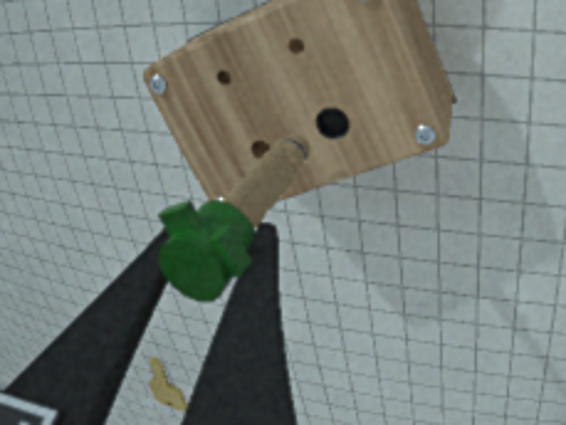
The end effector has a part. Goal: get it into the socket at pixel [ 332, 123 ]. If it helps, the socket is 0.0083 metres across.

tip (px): (296, 148)
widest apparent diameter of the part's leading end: 31 px
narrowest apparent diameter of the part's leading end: 25 px
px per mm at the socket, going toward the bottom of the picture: 3.7
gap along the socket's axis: 7.5 mm
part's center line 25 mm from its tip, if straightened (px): (265, 197)
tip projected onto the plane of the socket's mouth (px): (304, 136)
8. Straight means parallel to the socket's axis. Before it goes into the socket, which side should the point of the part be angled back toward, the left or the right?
It should be angled back toward the left.
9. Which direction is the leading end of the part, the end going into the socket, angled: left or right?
right
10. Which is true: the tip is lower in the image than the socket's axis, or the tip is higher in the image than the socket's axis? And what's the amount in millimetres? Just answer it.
3.5 mm lower
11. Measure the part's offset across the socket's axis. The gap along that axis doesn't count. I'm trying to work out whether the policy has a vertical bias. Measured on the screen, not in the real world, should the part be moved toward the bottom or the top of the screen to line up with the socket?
Top
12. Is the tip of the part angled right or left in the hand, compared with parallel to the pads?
right
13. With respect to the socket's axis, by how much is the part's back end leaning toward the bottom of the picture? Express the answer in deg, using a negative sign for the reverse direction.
0
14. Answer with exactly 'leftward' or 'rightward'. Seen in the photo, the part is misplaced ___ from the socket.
leftward
